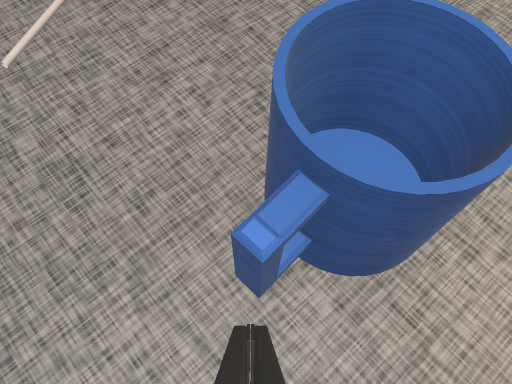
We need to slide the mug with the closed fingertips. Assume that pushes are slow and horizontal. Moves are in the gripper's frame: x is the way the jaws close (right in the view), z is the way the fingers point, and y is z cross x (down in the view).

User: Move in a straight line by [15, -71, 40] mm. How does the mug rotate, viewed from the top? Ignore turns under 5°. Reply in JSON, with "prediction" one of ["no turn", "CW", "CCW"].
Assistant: {"prediction": "CW"}
